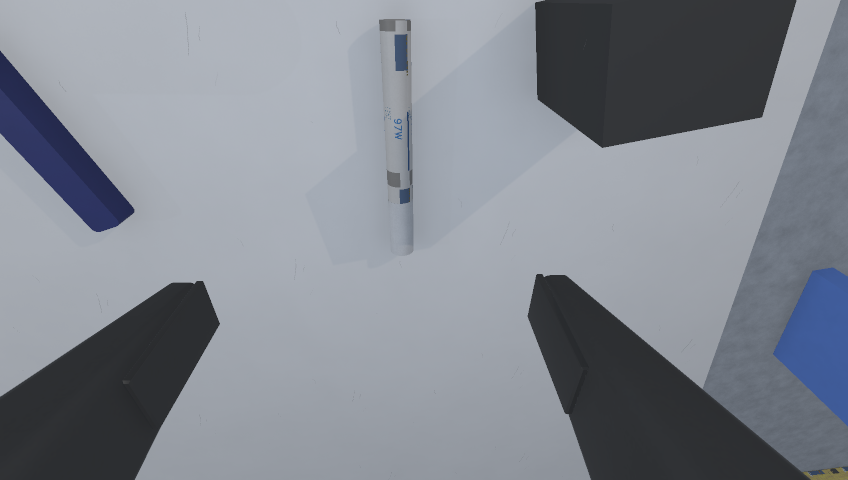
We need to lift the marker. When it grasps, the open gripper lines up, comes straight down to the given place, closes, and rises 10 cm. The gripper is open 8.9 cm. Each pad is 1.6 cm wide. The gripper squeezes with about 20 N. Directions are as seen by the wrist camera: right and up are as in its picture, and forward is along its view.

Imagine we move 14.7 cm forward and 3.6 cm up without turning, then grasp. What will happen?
It's held firmly, and lifts cleanly.

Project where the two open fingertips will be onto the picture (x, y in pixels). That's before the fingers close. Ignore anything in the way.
[336, 211] and [468, 210]

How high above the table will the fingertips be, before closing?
0.5 cm

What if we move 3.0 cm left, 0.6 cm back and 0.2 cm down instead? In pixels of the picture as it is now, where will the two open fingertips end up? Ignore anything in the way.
[85, 313] and [426, 305]

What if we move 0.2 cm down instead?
[212, 309] and [531, 302]
